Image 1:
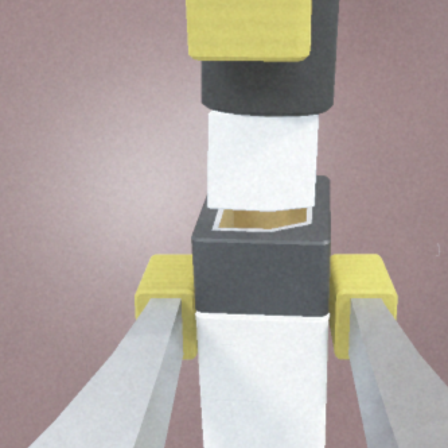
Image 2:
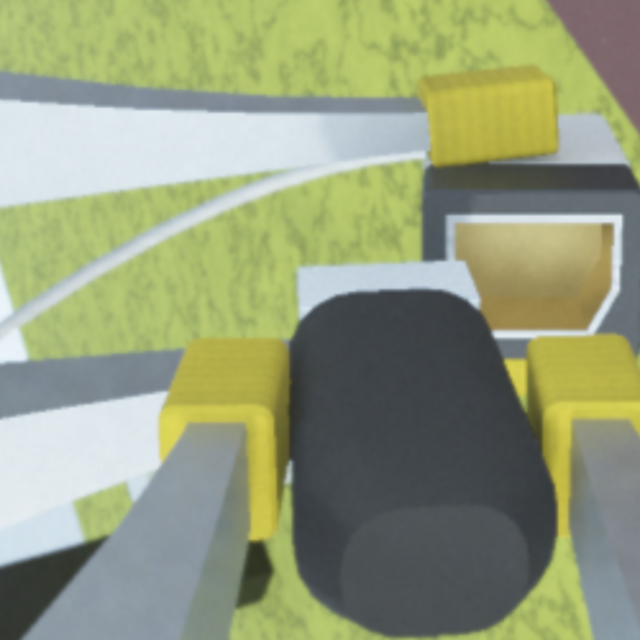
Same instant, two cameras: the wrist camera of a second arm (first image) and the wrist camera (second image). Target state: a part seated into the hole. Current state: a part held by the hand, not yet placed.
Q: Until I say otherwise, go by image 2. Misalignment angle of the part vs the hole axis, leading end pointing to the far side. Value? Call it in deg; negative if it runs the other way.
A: -2

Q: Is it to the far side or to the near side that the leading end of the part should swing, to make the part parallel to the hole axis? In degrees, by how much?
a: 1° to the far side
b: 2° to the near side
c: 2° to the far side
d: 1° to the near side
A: c

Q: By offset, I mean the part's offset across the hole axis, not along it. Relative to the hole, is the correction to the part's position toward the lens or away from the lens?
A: Toward the lens

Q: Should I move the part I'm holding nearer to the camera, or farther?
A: I should move it nearer.

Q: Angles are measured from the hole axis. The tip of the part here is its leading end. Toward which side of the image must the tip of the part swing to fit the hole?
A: Right

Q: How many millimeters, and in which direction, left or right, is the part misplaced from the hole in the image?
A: 17.4 mm, left

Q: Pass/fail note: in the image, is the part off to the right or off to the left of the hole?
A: Off to the left

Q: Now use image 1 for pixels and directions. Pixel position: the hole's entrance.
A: (266, 203)

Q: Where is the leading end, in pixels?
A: (266, 190)

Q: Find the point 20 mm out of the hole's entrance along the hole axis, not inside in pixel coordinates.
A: (265, 85)

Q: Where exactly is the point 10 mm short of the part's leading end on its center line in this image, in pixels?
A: (268, 118)

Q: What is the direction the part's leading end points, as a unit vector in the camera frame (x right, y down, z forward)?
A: [-0.03, 0.96, 0.29]

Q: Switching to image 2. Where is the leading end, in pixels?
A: (382, 319)

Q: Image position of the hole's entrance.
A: (533, 277)

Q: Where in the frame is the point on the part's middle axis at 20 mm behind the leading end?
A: (398, 398)

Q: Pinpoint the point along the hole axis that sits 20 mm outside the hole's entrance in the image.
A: (545, 341)

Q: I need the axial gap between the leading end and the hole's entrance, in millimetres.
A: 10.1 mm

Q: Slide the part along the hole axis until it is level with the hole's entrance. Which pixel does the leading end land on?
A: (386, 288)

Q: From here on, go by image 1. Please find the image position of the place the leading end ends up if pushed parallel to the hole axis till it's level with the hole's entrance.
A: (266, 255)
